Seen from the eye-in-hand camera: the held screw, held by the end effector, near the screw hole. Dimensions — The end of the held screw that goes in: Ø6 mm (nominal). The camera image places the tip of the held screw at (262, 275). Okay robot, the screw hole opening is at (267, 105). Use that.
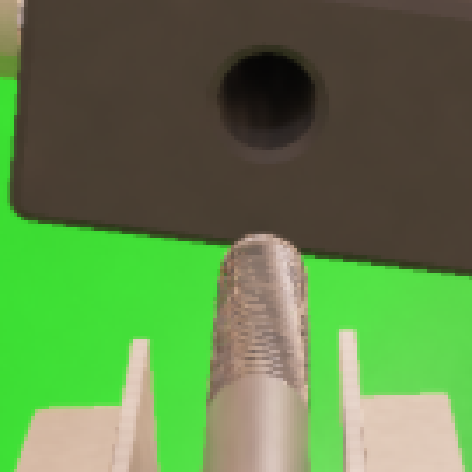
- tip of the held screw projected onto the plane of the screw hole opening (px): (265, 176)
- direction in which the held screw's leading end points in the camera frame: [0.00, -0.43, 0.90]
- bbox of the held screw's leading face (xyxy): [219, 233, 306, 316]
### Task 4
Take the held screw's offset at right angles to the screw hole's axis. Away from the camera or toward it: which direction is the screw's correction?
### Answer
Toward the camera.
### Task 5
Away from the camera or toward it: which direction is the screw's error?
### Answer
Away from the camera.
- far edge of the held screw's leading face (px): (261, 316)
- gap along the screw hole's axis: 21 mm
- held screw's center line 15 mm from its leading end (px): (259, 365)
